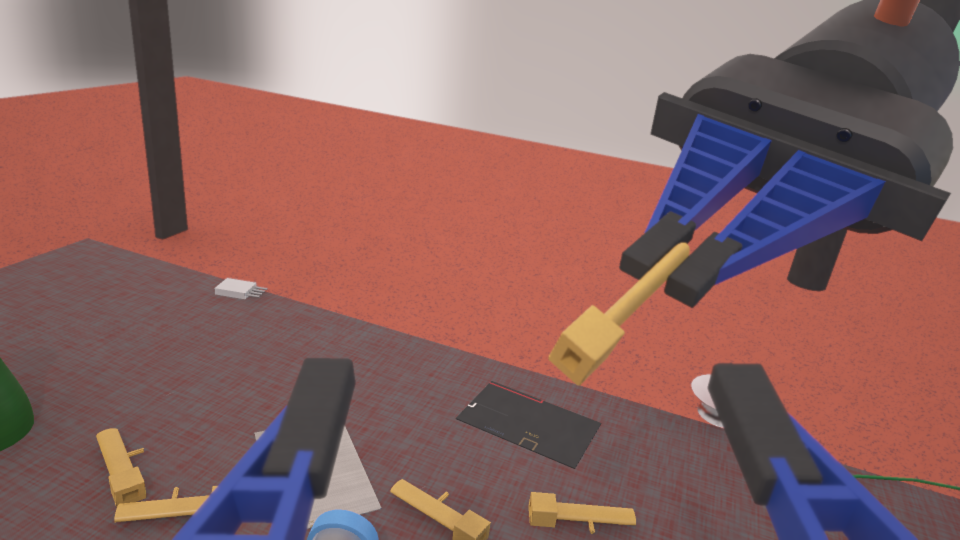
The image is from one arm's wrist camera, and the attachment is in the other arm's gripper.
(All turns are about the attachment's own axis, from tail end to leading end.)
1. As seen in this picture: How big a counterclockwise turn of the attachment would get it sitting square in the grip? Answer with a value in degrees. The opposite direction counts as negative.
15
